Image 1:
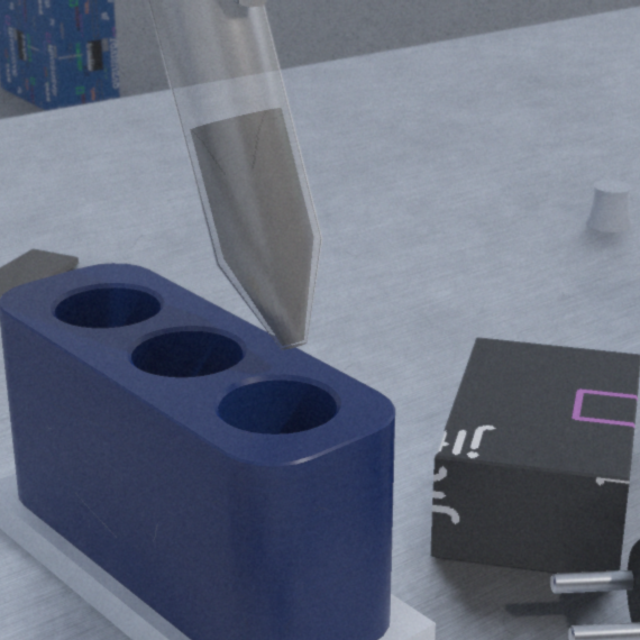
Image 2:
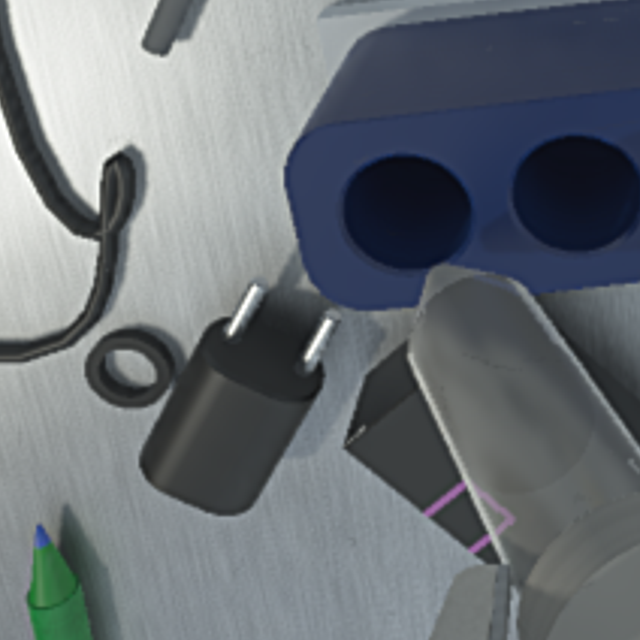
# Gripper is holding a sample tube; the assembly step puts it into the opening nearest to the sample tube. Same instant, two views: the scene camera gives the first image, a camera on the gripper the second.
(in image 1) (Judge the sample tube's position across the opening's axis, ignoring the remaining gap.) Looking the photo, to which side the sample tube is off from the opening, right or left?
Right

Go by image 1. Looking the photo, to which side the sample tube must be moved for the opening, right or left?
Left

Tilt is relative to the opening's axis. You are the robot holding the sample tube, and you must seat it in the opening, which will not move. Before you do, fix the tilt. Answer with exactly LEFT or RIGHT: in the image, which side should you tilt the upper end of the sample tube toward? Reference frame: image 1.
RIGHT

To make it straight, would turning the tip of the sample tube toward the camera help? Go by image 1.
No

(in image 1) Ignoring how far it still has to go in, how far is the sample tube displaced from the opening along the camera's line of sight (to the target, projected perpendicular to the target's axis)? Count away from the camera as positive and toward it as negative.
+10.3 mm

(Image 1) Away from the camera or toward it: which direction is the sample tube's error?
Away from the camera.
